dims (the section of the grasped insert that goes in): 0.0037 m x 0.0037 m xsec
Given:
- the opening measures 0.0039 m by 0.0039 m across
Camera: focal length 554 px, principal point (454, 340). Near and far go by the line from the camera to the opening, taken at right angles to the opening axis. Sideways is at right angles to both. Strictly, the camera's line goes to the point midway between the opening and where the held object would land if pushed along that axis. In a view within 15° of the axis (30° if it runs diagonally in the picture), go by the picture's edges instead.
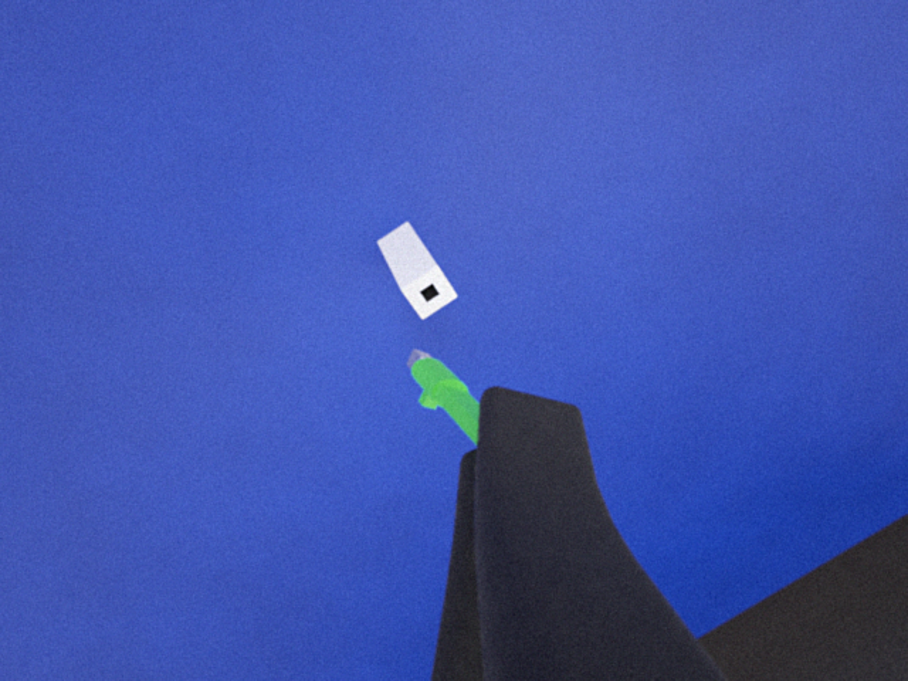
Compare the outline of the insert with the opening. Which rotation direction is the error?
Counterclockwise
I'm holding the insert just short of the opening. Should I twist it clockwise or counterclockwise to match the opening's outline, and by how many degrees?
Clockwise, 29 degrees.
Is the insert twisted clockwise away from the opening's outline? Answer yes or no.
No
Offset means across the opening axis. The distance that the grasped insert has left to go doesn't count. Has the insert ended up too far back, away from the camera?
Yes
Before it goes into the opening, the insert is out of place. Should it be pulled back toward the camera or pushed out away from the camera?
Pulled back
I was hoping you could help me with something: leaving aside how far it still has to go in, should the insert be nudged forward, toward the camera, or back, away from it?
forward
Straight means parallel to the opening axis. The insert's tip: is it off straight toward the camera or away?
Away, by 5°.
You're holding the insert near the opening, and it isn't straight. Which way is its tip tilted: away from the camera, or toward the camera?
away
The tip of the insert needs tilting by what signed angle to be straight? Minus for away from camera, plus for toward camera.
+5°
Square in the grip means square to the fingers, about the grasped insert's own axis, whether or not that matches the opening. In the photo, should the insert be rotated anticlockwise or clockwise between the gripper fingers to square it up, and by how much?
It should be rotated 19° anticlockwise between the fingers.
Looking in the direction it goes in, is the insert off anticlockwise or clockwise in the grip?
clockwise
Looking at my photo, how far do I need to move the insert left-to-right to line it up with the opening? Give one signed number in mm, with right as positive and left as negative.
+9.5 mm
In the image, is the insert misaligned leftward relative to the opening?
Yes
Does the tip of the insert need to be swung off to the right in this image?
Yes.
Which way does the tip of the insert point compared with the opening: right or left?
Left
